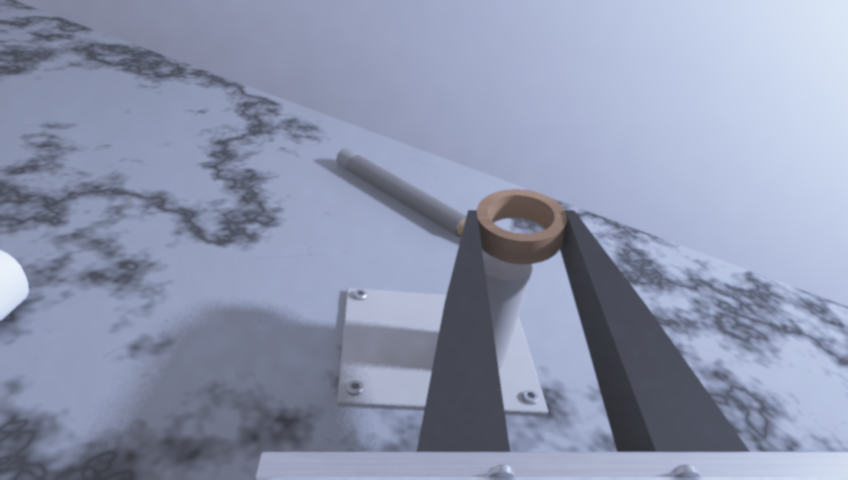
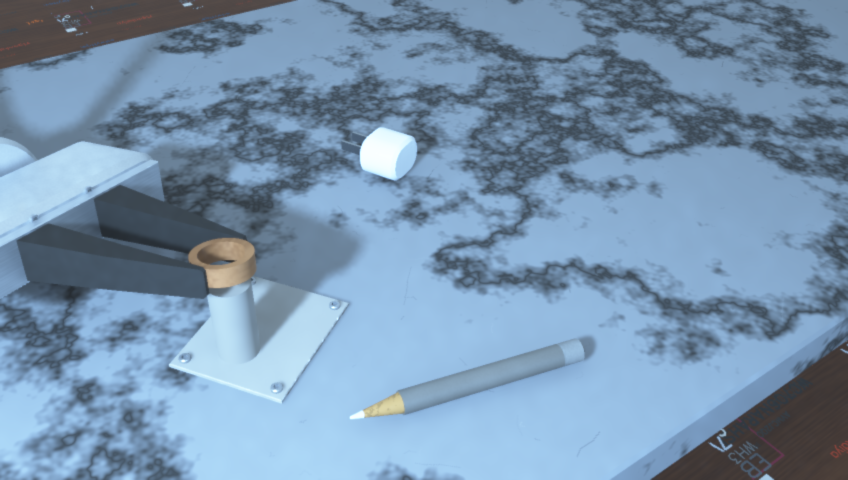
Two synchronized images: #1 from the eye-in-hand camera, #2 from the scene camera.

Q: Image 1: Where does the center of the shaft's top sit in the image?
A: (502, 261)

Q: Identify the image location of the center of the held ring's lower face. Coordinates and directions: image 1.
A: (518, 236)

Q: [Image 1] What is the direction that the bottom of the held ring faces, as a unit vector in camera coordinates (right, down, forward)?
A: [0.00, 0.79, 0.62]

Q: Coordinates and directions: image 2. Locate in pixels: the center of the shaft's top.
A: (228, 282)

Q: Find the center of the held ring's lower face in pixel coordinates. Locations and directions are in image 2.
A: (224, 271)

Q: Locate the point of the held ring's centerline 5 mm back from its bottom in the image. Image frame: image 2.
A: (222, 262)

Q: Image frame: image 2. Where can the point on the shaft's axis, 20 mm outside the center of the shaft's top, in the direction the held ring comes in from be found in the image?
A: (222, 248)

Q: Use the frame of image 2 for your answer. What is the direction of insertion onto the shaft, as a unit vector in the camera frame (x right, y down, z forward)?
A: [-0.03, 0.79, 0.62]

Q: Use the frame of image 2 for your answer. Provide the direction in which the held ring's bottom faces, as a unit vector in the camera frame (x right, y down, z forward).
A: [0.00, 0.88, 0.48]

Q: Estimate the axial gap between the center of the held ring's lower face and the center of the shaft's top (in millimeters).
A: 9.6 mm

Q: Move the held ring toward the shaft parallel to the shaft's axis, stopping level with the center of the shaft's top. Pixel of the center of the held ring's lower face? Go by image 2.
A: (226, 287)

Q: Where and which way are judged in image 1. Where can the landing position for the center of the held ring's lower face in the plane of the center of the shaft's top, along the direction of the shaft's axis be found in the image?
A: (511, 260)

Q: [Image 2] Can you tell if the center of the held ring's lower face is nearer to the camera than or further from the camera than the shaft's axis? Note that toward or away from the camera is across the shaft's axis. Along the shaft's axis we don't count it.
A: Nearer

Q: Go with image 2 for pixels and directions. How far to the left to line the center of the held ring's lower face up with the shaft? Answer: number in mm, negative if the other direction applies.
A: -1.0

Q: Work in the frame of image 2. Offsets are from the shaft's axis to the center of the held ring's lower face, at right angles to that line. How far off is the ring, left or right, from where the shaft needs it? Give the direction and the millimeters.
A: 1.0 mm left

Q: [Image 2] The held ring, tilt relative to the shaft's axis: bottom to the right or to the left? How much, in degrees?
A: Left, 1°

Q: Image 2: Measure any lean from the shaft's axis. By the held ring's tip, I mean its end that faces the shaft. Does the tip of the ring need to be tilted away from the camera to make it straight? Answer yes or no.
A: yes
